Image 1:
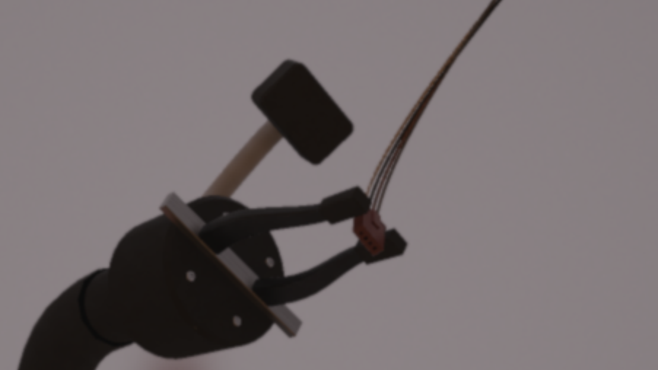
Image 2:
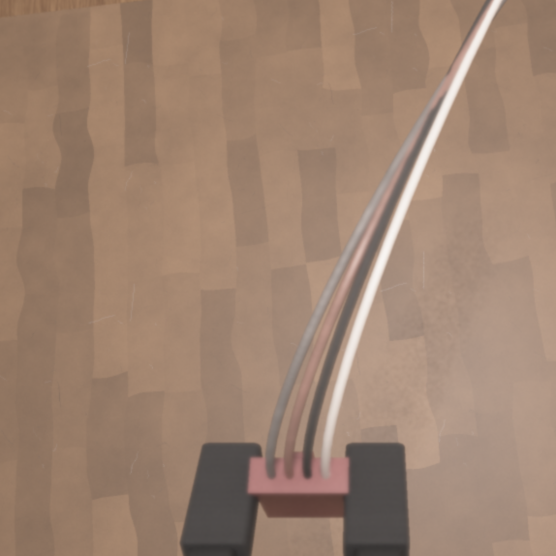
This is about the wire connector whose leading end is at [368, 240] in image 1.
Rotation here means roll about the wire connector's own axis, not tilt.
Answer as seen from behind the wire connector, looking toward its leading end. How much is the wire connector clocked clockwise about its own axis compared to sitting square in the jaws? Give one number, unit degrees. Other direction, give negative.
0
